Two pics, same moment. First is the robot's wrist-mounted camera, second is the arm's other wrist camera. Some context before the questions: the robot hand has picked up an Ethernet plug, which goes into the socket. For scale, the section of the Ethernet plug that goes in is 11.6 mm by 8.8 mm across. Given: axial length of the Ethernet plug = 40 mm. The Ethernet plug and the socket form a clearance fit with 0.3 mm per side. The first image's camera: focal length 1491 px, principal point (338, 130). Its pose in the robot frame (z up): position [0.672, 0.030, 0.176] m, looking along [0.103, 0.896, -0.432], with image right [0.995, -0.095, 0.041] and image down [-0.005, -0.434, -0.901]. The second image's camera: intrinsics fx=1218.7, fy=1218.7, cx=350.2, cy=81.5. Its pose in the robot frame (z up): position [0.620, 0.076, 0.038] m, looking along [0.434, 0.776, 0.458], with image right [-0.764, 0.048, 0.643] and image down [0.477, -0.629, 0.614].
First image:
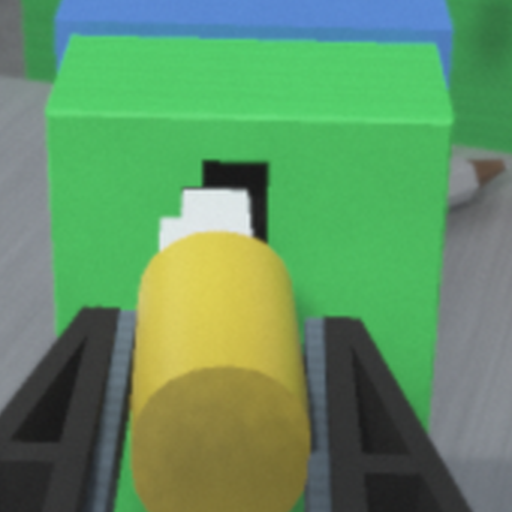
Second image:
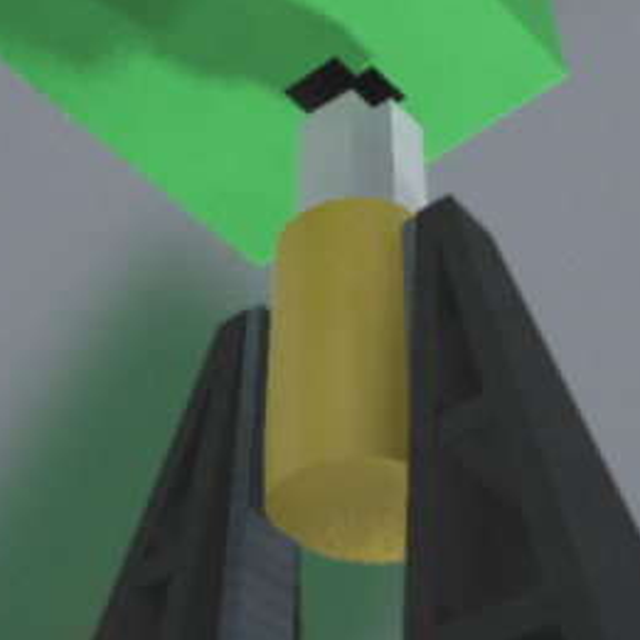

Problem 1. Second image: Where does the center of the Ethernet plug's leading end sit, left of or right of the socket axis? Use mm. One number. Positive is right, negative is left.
1.5
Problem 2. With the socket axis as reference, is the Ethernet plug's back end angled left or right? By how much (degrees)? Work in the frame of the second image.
0 deg
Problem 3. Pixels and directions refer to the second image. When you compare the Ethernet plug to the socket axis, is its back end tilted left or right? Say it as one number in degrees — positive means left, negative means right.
0
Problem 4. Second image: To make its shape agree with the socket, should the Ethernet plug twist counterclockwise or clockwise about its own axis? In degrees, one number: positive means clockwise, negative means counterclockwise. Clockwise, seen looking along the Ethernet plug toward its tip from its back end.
-2
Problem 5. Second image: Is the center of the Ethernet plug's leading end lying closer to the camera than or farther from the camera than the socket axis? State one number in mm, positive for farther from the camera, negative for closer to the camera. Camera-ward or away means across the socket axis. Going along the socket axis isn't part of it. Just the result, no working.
-1.5
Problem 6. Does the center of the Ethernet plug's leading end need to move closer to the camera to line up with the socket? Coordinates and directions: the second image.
No
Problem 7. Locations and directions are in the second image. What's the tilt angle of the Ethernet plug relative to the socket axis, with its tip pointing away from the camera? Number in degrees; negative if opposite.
-6
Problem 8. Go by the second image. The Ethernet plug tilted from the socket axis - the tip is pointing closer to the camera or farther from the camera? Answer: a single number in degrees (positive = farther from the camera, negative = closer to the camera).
-6
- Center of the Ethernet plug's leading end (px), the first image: (213, 240)
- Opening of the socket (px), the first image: (235, 210)
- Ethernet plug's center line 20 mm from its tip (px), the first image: (216, 332)
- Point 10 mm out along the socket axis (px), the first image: (232, 257)
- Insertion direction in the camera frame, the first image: [-0.03, -0.43, 0.90]
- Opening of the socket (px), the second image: (346, 109)
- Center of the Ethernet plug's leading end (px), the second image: (361, 136)
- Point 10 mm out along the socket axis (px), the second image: (346, 172)
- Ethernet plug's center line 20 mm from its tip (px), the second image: (364, 298)
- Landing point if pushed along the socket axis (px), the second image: (361, 98)
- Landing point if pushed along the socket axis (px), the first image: (215, 211)
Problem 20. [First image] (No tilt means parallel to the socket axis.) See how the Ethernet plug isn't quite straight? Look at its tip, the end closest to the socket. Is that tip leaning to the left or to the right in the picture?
Left
